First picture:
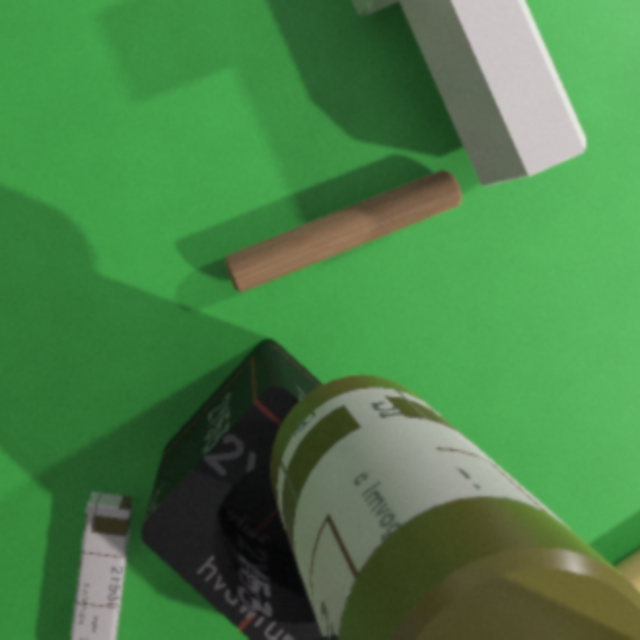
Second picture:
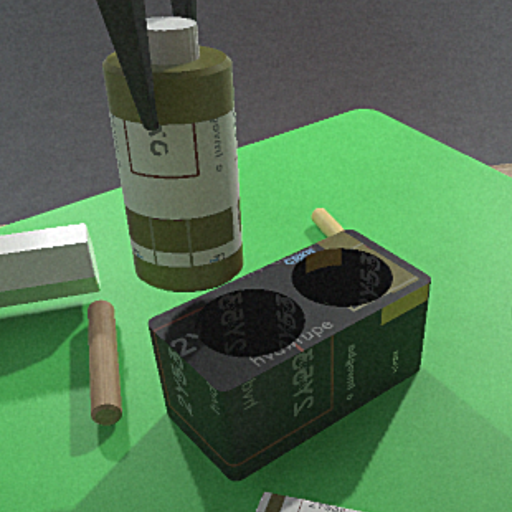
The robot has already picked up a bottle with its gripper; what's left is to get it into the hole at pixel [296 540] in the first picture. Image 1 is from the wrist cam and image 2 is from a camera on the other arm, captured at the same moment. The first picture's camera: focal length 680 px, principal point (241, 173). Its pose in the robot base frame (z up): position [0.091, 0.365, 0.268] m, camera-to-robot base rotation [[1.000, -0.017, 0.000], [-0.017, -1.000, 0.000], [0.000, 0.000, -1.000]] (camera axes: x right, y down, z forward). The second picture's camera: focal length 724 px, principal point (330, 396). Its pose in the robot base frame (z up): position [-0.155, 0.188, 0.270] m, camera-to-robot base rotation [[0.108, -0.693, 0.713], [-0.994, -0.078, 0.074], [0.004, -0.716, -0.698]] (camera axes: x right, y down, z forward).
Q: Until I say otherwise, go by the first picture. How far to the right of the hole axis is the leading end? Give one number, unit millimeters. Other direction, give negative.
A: 23.0

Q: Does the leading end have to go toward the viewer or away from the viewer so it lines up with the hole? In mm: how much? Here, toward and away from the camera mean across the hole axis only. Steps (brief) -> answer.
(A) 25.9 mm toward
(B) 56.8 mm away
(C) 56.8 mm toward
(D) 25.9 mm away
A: The first picture: leading end at (357, 461), hole at (296, 540)
The second picture: leading end at (190, 268), hole at (250, 321)
Let g be the gap along the axis, d the offset away from the first picture's camera, and s the offset to the right in the first picture
s ≈ 23.0 mm
In the first picture it looks -17.0 mm out along the axis: 0.48 g + 0.87 d - 0.09 s = -17.0
In the second picture it looks 27.0 mm out along the axis: 0.79 g - 0.01 d + 0.62 s = 27.0
Solving: g = 15.8 mm, d = -25.9 mm
Final answer: D

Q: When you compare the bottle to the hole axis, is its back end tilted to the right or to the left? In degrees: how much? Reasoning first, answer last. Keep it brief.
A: Leading end at (357, 461)
50 mm back along its center line: (425, 562)
If it were straight, that would be at (398, 563)
The difference has a component of 26.9 px to the right
At about 4.79 px/mm, that's 26.9 / 4.79 = 5.6 mm
Its back end leans asin(5.6 / 50) = 6° that way, so its leading end points to the left
Final answer: 6° right
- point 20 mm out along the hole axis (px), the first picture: (302, 579)
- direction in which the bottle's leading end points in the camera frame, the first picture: [-0.12, 0.00, 0.99]
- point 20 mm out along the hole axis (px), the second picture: (247, 286)
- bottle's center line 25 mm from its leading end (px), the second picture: (184, 218)
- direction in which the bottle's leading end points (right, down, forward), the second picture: [-0.02, 0.79, 0.61]
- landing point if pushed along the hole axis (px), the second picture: (194, 296)
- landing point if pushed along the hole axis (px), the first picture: (348, 439)

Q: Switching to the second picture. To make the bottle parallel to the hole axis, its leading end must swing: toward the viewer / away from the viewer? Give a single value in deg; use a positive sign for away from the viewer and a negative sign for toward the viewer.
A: 6
